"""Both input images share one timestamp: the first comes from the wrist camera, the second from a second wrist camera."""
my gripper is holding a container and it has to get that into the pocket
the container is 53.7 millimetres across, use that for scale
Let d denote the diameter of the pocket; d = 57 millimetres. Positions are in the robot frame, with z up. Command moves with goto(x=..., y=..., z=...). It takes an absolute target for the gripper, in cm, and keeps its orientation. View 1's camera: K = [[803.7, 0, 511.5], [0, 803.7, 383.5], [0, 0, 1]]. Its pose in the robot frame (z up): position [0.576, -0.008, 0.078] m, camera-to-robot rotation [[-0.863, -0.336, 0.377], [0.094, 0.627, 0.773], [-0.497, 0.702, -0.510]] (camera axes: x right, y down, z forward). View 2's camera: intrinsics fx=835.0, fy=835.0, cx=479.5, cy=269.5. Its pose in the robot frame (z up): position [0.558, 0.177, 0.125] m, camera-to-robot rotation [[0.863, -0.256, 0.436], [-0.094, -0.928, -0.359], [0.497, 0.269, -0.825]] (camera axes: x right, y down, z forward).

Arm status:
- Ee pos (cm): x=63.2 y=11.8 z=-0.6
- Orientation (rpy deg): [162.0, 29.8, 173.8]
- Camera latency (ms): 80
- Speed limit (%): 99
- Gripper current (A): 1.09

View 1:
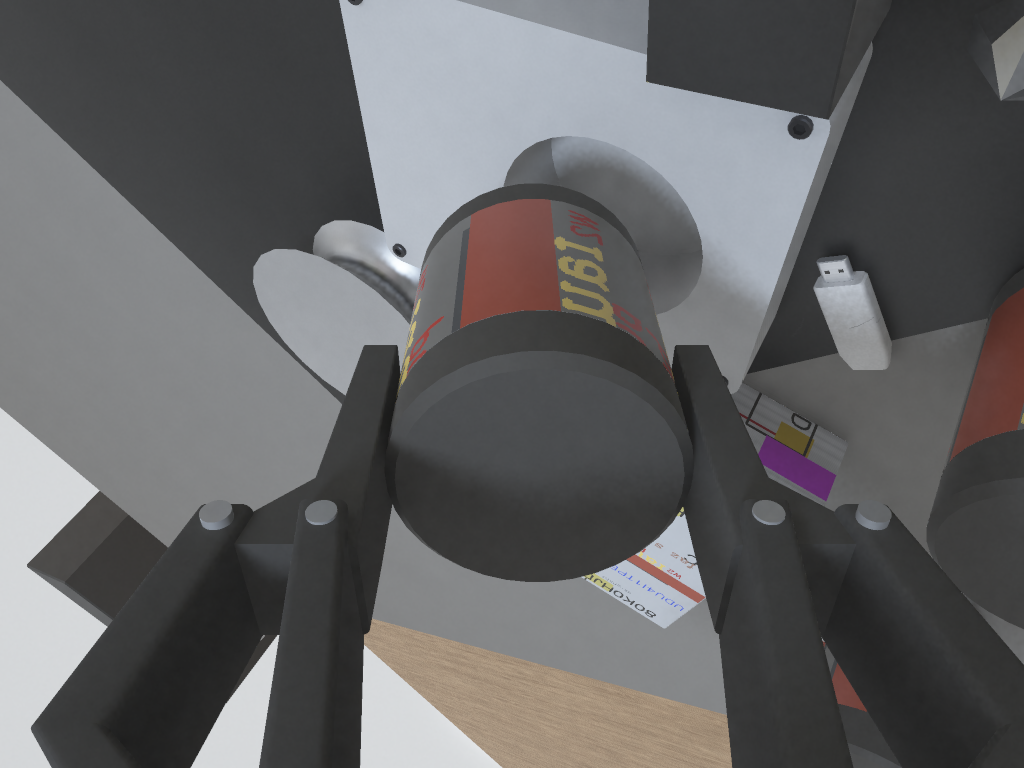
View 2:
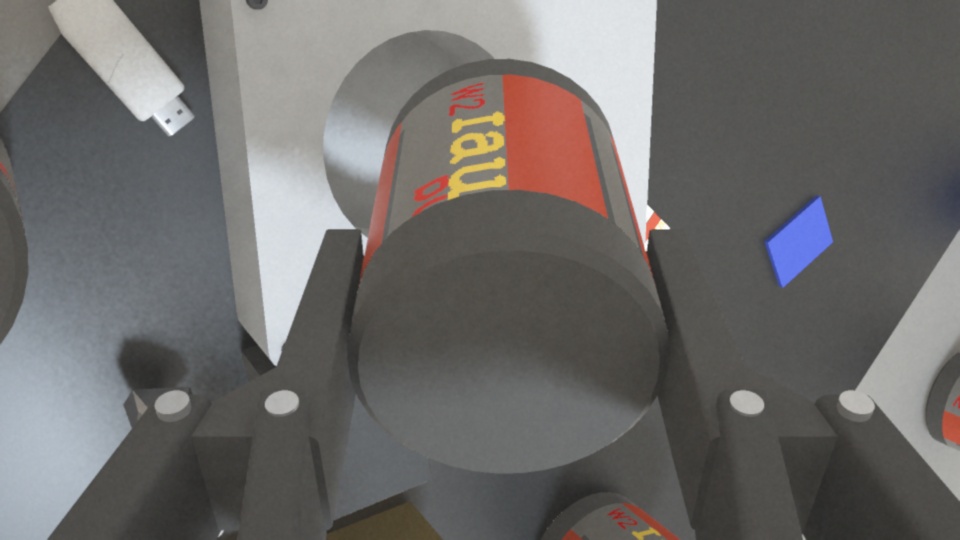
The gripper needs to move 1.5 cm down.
goto(x=63.2, y=11.8, z=-2.1)
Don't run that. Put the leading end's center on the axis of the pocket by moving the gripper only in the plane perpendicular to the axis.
goto(x=62.6, y=12.0, z=-0.6)
